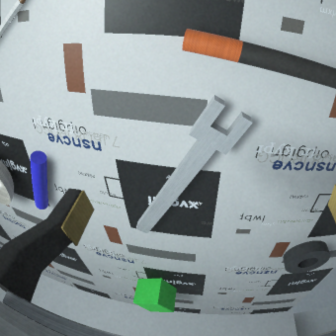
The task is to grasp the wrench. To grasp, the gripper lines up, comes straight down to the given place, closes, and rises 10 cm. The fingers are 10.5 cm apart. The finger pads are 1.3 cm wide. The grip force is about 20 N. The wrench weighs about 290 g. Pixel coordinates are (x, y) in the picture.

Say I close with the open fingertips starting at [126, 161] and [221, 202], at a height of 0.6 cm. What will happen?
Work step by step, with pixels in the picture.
Way in: clear.
The fingers overlap it by 0.4 cm from their tips.
Width at the pads: 1.6 cm
Once gripped, the pads press on it head-on.
Weight: about 290 g
Center of mass: [180, 178], 0.8 cm horizontally from the middle of where it's gripped
The pads can hold that.
Answer: It's held firmly, and lifts cleanly.
